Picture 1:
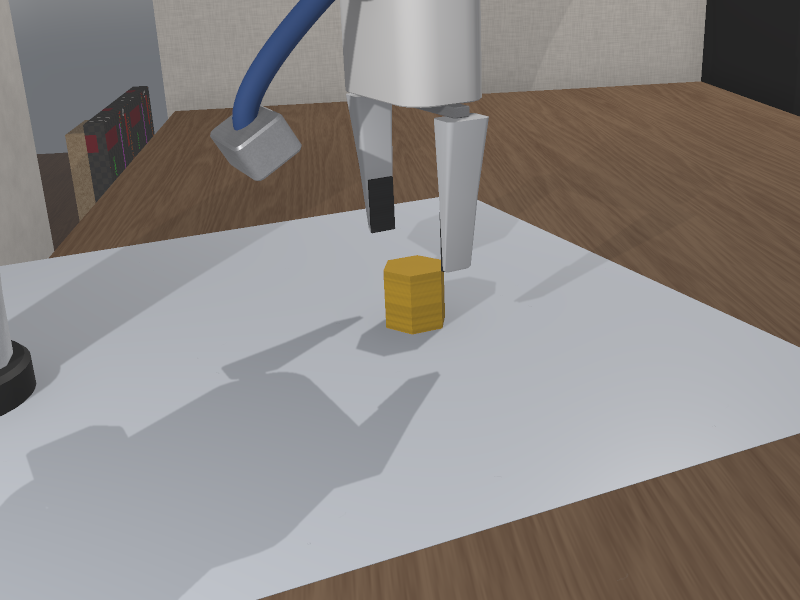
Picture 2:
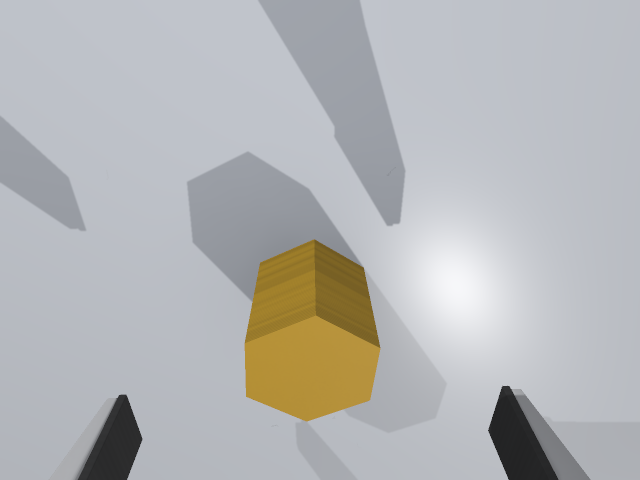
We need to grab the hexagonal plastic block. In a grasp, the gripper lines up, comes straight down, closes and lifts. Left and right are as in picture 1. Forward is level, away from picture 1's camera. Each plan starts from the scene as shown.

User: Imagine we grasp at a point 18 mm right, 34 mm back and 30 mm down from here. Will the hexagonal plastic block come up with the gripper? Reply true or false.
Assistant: false

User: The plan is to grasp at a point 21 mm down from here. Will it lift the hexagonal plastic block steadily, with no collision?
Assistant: Yes.

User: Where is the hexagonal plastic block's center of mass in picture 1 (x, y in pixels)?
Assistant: [414, 294]
